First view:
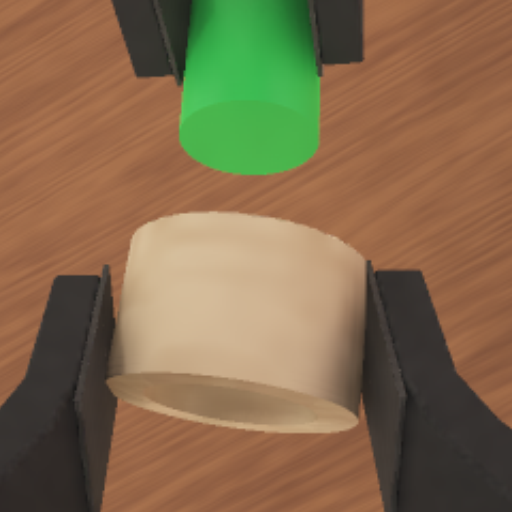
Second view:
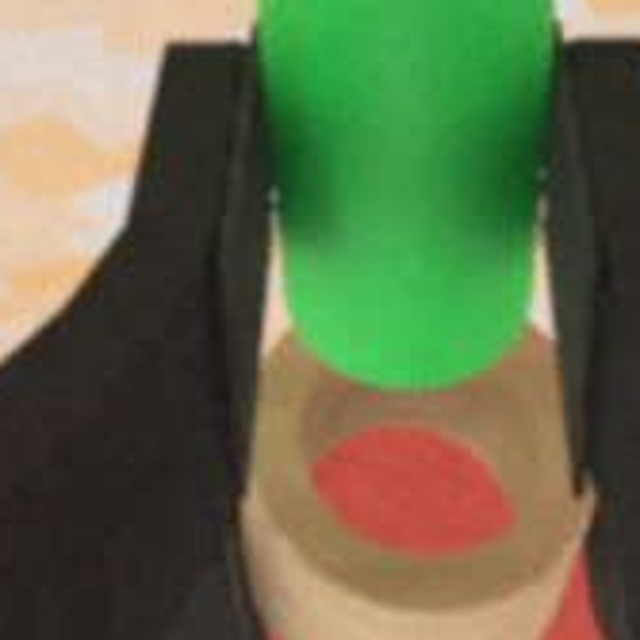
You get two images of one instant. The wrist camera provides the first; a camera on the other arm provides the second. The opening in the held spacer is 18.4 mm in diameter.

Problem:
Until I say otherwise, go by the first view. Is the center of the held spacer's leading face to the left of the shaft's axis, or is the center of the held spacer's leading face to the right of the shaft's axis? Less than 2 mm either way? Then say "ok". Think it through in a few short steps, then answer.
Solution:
Leading end at [249, 258], shaft at [248, 140]
Gap along the axis ≈ 16.6 mm
Pushed straight on, it lands at [255, 133]
Its miss has a component of 6.0 px right
Scale that way ≈ 8.23 px/mm
Offset = 6.0 / 8.23 = 0.7 mm
Final answer: ok
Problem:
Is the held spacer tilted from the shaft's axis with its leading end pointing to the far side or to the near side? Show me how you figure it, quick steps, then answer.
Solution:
If it were straight, the held spacer would be seen about 65° from end-on
It's seen about 70° from end-on
Its tail end leans 70 - 65 = 5° to the far side, so its leading end points to the near side
Final answer: Near side
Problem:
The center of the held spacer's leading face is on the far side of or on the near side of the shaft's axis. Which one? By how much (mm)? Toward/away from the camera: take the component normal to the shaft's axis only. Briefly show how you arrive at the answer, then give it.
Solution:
The first view: leading end at [249, 258], shaft at [248, 140]
The second view: leading end at [422, 432], shaft at [407, 277]
Let g be the gap along the axis, d the offset away from the first view's camera, and s the offset to the right in the first view
s ≈ 0.7 mm
In the first view it looks 13.2 mm out along the axis: 0.85 g + 0.53 d = 13.2
In the second view it looks 11.1 mm out along the axis: 0.6 g - 0.79 d - 0.15 s = 11.1
Solving: g = 16.5 mm, d = -1.6 mm
Final answer: 1.6 mm to the near side
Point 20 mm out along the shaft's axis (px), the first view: [240, 292]
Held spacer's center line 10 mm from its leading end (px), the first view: [237, 346]
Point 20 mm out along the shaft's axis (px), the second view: [409, 439]
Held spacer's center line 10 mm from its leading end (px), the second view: [410, 494]
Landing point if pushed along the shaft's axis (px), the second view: [423, 296]
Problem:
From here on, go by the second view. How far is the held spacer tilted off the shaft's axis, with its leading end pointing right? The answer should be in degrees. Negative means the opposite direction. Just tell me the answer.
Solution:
5
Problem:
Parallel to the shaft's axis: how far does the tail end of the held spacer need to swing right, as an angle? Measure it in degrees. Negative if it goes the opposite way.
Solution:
5
